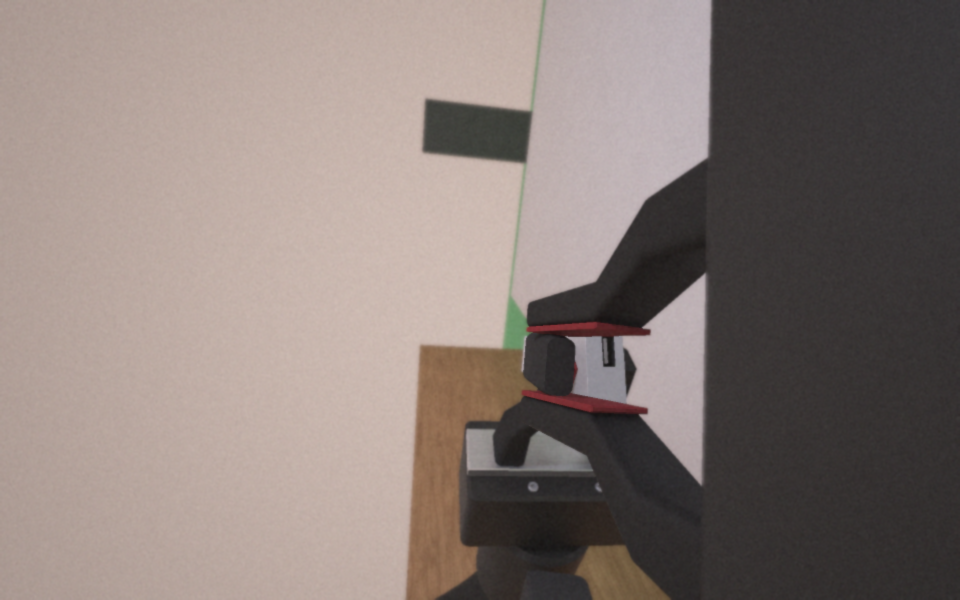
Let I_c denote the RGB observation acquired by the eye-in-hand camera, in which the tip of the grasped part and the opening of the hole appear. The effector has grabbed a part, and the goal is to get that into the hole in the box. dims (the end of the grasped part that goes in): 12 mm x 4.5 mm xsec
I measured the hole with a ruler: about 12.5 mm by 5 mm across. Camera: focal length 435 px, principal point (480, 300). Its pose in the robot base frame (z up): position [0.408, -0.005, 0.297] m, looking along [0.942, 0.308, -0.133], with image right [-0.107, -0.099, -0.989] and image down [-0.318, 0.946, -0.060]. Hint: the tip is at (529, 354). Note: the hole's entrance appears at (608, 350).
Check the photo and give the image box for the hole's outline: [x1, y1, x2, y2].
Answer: [601, 334, 615, 367]
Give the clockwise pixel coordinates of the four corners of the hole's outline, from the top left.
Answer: (601, 334), (613, 334), (615, 366), (603, 367)
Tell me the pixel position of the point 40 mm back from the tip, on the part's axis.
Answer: (557, 365)
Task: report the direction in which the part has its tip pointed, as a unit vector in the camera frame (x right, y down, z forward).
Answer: [-0.06, 0.05, 1.00]
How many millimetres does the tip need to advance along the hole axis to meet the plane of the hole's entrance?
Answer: 21.8 mm
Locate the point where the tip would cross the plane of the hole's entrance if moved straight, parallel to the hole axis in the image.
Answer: (519, 354)
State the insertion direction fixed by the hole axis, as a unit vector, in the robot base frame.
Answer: [0.90, 0.43, -0.08]
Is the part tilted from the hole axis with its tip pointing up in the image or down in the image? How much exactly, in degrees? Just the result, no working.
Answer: up, 4°
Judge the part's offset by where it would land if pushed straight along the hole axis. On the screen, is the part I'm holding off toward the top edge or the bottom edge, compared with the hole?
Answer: bottom
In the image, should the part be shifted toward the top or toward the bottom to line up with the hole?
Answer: Toward the top
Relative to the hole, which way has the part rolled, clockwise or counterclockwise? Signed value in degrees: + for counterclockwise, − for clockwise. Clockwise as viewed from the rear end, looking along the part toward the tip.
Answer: -6
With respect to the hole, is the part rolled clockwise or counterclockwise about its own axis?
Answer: clockwise
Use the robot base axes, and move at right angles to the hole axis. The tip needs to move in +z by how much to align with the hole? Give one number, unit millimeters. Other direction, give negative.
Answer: -34.7
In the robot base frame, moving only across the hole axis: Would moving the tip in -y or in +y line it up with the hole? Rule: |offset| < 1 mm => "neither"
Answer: -y
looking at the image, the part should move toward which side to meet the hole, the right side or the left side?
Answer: the right side
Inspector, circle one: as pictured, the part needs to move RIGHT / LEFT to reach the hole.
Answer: Right
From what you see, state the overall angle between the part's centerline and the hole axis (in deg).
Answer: 4°
